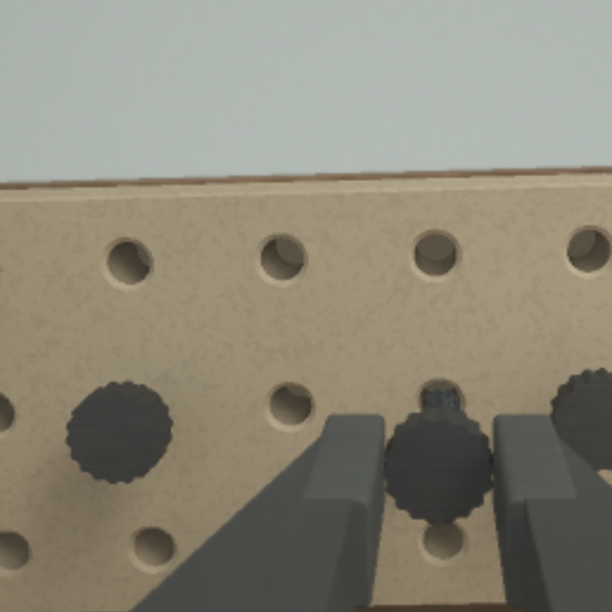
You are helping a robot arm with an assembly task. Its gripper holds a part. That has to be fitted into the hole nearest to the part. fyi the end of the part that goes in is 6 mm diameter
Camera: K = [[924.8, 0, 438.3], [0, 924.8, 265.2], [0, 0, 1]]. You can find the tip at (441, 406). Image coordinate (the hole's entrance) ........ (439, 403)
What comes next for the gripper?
It's lined up and straight, so slide it straight in.
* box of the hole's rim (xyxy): [418, 383, 460, 423]
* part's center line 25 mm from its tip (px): (438, 466)
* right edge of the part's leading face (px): (459, 406)
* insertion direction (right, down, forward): [0.00, -0.18, 0.98]
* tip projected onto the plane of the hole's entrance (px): (441, 403)
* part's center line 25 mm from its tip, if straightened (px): (441, 468)
